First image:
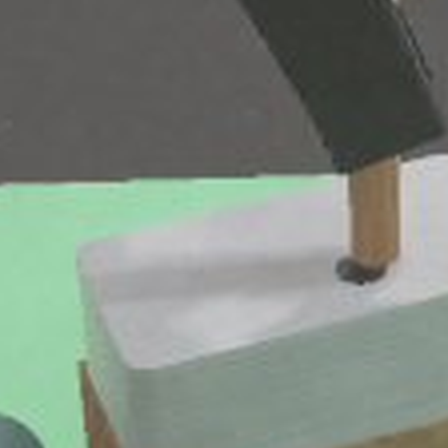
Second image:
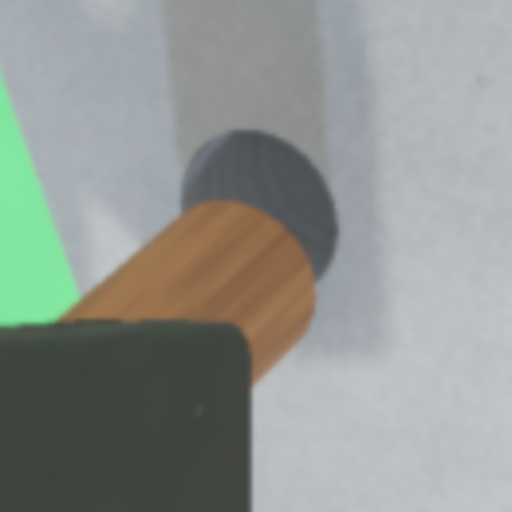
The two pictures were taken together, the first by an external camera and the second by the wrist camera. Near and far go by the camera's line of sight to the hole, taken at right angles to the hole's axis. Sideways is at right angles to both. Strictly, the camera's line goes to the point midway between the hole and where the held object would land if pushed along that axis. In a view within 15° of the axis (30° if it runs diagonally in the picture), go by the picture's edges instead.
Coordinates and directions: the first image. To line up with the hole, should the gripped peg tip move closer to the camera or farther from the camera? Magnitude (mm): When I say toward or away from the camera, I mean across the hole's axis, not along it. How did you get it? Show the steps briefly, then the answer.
The first image: tip at (375, 257), hole at (361, 268)
The second image: tip at (242, 275), hole at (257, 215)
Let g be the gap along the axis, d the offset away from the first image's camera, and s the offset to the right in the first image
s ≈ 3.0 mm
In the first image it looks 2.1 mm out along the axis: 0.82 g + 0.57 d = 2.1
In the second image it looks 2.7 mm out along the axis: 0.57 g - 0.69 d + 0.44 s = 2.7
Solving: g = 2.5 mm, d = 0.1 mm
Answer: Closer, 0.1 mm

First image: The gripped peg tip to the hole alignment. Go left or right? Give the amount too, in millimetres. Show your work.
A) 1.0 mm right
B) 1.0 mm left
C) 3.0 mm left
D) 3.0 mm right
Tip at (375, 257), hole at (361, 268)
Gap along the axis ≈ 2.5 mm
Pushed straight in, it lands at (376, 267)
Its miss has a component of 14.8 px right
Scale that way ≈ 4.87 px/mm
Offset = 14.8 / 4.87 = 3.0 mm
Answer: C

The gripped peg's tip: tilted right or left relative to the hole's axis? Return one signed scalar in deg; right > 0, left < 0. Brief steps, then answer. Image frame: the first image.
Tip at (375, 257)
10 mm back along its center line: (374, 214)
If it were straight, that would be at (372, 216)
The difference has a component of 2.8 px right
At about 4.9 px/mm, that's 2.8 / 4.9 = 0.6 mm
Its back end leans asin(0.6 / 10) = 3° that way, so its tip points left
Answer: -3

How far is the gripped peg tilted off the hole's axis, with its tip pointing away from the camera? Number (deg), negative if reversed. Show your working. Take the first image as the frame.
Tip at (375, 257)
10 mm back along its center line: (374, 214)
If it were straight, that would be at (372, 216)
The difference has a component of 2.3 px farther from the camera
At about 2.81 px/mm, that's 2.3 / 2.81 = 0.8 mm
Its back end leans asin(0.8 / 10) = 5° that way, so its tip points closer to the camera
Answer: -5
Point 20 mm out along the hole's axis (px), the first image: (354, 186)
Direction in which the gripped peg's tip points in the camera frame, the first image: [0.03, 0.96, 0.26]
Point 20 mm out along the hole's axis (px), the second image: (79, 325)
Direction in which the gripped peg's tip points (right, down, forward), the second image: [0.52, -0.37, 0.77]
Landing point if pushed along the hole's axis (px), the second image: (262, 262)
